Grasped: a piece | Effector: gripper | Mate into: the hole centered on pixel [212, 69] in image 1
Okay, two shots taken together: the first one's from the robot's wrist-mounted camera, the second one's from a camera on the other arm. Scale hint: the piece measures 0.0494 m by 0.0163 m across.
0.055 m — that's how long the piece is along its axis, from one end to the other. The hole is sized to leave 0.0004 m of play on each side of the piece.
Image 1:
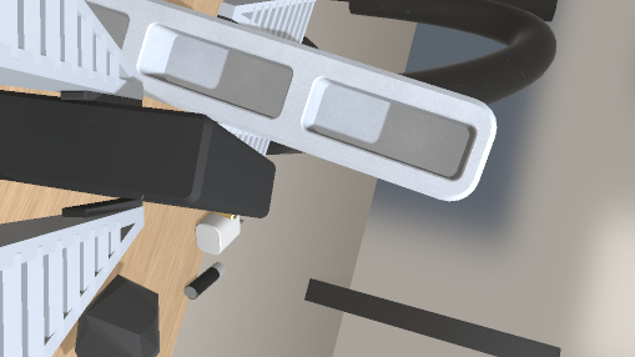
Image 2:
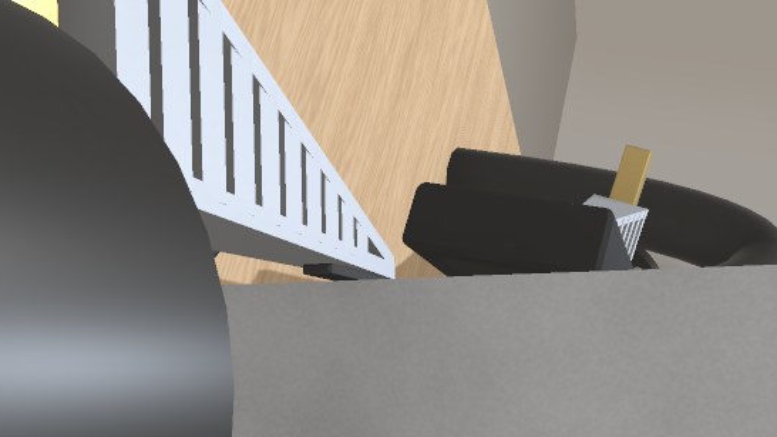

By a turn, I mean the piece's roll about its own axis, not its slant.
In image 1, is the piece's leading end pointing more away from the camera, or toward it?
Away
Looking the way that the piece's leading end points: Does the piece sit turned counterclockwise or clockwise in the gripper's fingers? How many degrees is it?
Clockwise, 6.7°
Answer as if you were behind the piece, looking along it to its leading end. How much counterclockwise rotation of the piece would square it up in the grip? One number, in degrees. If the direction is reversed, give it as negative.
+6.7
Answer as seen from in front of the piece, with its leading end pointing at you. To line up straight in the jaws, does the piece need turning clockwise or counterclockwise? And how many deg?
Clockwise, 6.7°
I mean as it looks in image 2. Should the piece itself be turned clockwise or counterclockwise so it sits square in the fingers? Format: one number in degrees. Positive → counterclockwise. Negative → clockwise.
-6.7
